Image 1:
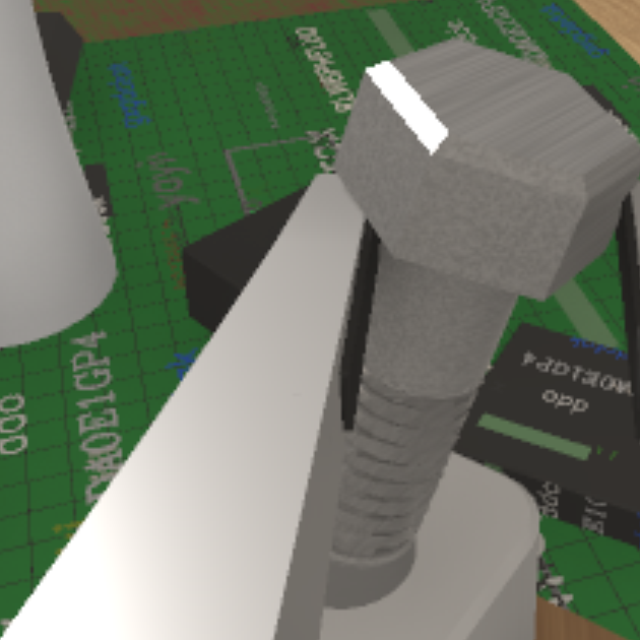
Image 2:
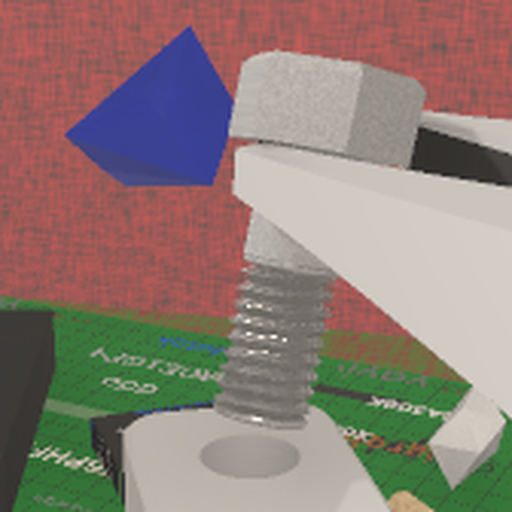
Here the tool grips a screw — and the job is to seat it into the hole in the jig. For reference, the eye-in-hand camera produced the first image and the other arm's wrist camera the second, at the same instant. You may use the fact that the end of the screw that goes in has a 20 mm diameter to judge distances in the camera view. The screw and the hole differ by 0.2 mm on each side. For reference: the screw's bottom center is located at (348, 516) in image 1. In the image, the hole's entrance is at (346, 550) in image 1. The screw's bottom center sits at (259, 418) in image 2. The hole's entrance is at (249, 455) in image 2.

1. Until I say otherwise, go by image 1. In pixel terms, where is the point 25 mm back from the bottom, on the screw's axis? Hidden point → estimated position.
(402, 381)
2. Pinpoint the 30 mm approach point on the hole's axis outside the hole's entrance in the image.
(338, 392)
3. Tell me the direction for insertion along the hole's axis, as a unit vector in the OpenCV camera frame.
[-0.02, 0.88, 0.47]
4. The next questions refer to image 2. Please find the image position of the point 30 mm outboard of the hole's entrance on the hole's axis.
(251, 317)
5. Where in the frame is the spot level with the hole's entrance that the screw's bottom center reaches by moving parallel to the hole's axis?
(258, 457)
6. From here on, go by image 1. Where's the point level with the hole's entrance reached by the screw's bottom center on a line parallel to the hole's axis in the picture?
(351, 559)
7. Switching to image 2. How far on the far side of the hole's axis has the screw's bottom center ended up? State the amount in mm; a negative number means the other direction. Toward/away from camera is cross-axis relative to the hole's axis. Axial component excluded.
-0.6
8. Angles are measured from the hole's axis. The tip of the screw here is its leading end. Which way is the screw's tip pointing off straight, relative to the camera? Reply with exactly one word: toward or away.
toward
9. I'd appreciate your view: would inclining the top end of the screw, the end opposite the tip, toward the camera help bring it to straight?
Yes
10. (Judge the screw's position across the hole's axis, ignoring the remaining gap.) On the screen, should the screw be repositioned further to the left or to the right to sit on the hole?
It should be repositioned further to the left.
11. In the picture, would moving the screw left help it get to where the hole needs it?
Yes
